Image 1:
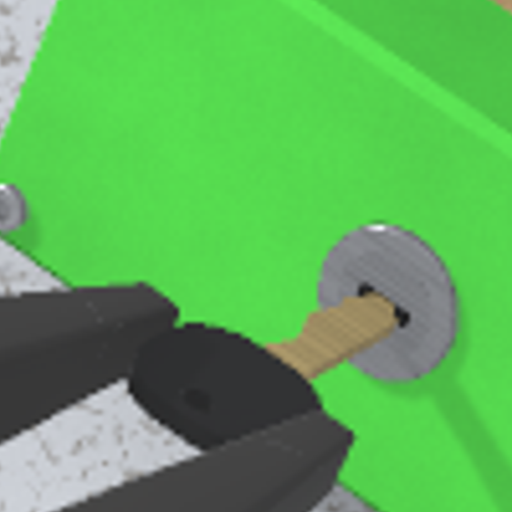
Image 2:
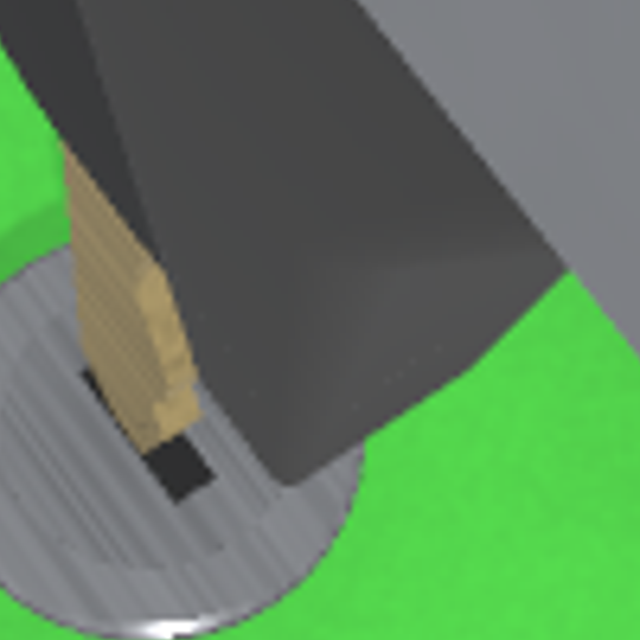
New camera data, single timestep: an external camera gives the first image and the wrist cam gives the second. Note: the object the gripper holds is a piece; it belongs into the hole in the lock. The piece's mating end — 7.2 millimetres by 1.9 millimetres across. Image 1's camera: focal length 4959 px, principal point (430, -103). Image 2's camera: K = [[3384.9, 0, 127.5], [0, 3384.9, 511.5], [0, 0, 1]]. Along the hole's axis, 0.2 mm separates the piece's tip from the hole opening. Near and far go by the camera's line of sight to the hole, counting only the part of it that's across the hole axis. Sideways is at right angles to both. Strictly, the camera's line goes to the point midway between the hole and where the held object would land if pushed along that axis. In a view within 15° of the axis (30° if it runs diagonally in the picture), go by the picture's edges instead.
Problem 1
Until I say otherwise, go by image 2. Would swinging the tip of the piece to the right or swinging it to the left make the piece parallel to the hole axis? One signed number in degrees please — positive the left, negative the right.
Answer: -1
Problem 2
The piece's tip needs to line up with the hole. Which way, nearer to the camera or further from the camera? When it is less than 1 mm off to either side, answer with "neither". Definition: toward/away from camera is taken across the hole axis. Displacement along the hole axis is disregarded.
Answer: neither
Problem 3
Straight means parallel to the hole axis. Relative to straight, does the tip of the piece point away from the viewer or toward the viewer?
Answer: toward
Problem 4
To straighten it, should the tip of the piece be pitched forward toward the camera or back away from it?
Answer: The tip should be pitched back away from the camera.
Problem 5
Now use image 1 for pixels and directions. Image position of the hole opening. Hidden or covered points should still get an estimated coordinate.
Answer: (383, 304)
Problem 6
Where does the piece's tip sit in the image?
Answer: (382, 304)
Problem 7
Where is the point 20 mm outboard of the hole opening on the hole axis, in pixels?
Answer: (292, 346)
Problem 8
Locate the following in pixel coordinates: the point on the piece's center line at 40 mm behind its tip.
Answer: (200, 407)
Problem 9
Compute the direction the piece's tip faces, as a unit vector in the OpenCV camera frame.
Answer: [0.50, -0.22, 0.84]
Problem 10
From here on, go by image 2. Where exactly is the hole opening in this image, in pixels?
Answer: (147, 425)
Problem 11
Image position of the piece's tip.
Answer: (147, 424)
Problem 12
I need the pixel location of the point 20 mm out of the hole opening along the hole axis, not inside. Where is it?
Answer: (133, 252)
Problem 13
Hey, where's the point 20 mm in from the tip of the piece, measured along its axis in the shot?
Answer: (137, 228)
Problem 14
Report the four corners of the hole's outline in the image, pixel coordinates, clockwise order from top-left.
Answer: (78, 373), (120, 346), (217, 477), (175, 505)
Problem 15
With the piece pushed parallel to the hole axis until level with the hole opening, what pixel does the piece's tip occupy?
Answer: (147, 426)
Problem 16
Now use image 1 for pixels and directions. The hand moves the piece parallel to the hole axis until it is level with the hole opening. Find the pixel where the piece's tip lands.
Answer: (383, 304)
